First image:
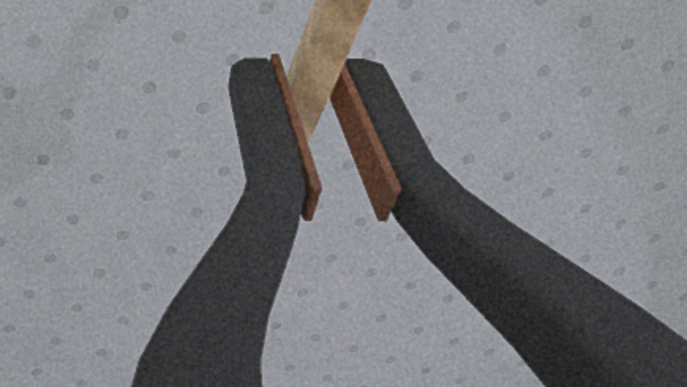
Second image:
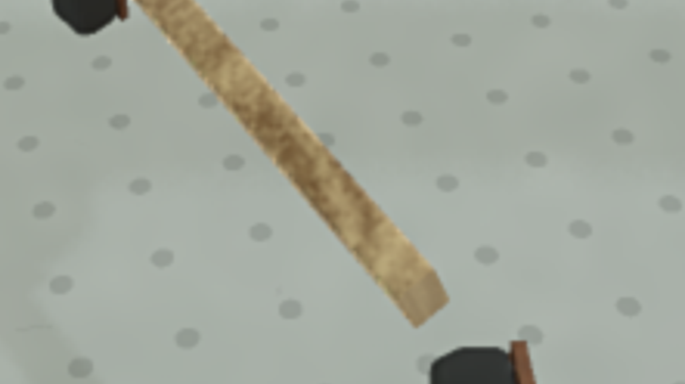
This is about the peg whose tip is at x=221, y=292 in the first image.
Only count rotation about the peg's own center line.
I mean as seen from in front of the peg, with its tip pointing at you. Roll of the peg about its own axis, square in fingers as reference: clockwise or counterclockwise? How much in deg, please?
19° counterclockwise
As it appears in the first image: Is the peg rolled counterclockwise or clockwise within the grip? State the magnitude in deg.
19° clockwise
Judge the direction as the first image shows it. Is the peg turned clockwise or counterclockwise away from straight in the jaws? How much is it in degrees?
19° clockwise
